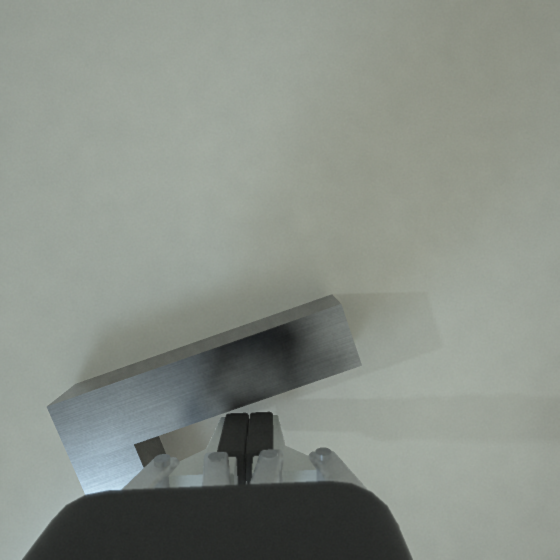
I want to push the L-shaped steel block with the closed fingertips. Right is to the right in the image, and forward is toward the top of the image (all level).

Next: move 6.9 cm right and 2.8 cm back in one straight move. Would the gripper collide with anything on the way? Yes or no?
No

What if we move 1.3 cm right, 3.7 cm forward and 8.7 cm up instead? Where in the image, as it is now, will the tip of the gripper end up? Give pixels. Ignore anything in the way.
[307, 467]

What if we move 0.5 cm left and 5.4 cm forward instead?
[233, 278]

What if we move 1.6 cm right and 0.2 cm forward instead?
[294, 421]
